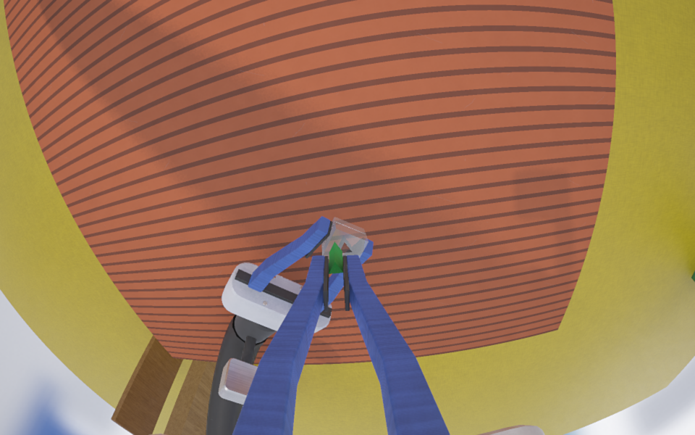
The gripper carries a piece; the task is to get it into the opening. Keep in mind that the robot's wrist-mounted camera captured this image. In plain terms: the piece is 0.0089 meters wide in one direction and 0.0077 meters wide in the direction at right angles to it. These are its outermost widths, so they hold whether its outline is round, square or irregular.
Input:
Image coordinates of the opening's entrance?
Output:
[345, 249]

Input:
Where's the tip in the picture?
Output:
[335, 248]

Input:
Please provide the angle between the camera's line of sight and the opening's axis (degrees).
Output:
27.0

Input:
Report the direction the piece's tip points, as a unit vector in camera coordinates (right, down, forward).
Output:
[-0.03, -0.35, 0.94]

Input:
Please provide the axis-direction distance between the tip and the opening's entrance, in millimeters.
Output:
5

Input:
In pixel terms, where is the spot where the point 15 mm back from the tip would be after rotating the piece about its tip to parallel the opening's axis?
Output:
[336, 259]

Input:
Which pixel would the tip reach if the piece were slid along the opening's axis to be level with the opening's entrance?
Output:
[335, 245]

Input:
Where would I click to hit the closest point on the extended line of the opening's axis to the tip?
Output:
[345, 252]

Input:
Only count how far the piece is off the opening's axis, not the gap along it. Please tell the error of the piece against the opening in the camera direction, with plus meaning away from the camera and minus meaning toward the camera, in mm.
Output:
-4 mm

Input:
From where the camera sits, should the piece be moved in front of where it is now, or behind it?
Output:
behind

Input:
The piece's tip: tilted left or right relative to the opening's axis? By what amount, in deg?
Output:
1.9° right
